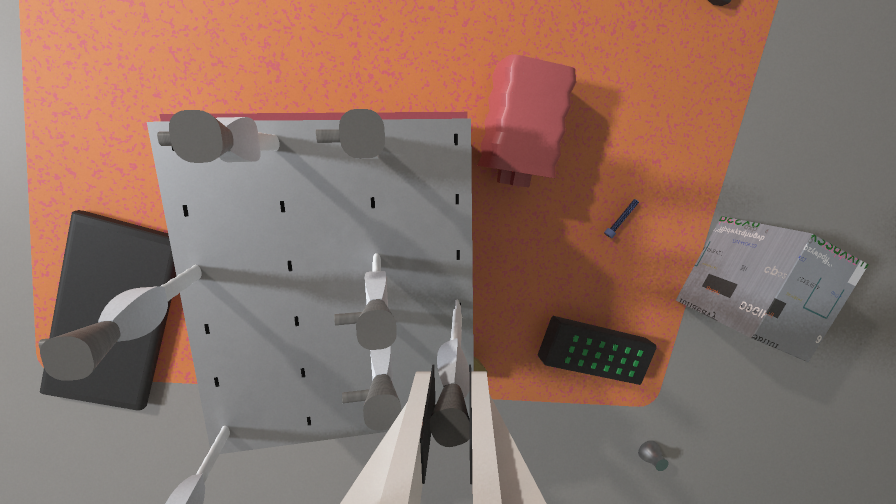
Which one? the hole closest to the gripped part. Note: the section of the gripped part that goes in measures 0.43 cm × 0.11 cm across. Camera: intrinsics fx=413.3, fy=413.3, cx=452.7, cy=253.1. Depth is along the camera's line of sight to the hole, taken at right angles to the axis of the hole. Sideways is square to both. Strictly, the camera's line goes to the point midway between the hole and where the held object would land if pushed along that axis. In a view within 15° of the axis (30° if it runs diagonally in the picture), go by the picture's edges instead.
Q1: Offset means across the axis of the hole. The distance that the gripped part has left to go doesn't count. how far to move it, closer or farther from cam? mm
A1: farther, 2 mm
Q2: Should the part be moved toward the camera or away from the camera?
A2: away from the camera
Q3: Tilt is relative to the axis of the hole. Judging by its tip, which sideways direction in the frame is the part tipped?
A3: Right
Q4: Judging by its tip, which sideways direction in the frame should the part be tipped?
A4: Left
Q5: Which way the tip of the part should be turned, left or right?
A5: It should be turned to the left.
